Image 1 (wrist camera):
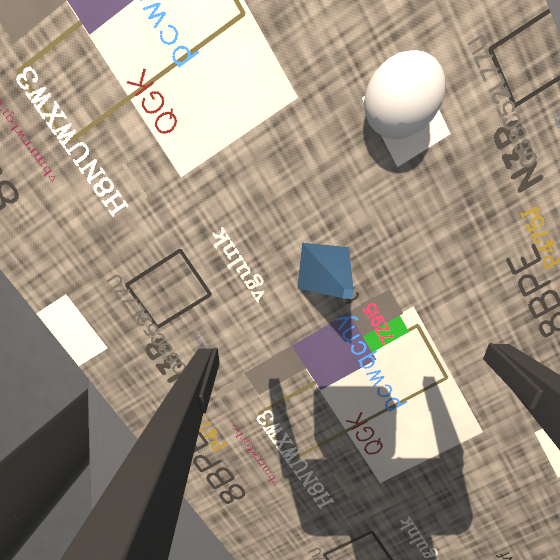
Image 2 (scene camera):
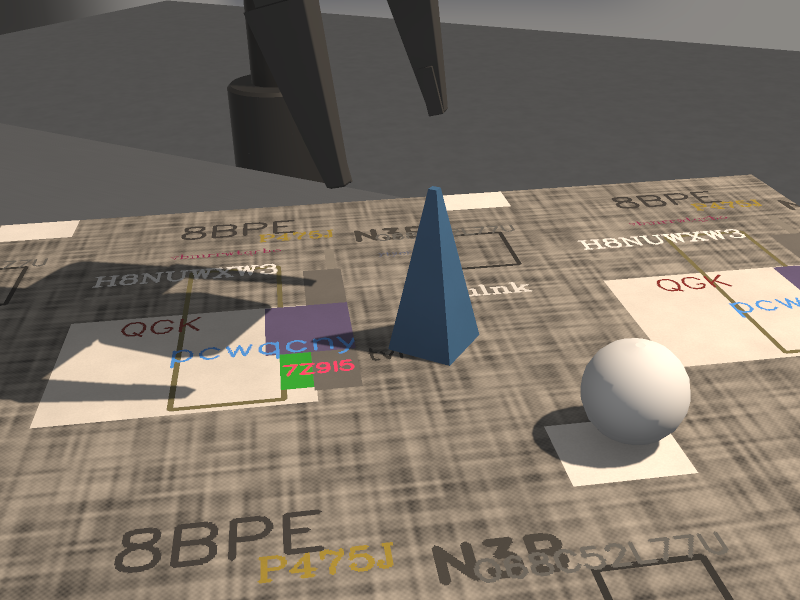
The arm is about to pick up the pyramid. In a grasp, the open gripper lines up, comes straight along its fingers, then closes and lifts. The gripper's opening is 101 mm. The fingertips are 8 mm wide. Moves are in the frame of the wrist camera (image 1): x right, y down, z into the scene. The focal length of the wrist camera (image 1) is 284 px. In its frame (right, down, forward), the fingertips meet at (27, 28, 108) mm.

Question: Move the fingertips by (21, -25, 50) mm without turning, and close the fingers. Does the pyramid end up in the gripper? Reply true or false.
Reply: true

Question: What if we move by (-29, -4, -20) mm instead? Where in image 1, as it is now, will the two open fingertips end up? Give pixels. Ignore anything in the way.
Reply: (112, 358) and (440, 353)

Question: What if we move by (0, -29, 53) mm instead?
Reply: (239, 280) and (417, 276)

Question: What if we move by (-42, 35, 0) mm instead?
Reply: (108, 445) and (374, 442)

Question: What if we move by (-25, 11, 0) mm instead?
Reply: (152, 383) and (418, 379)
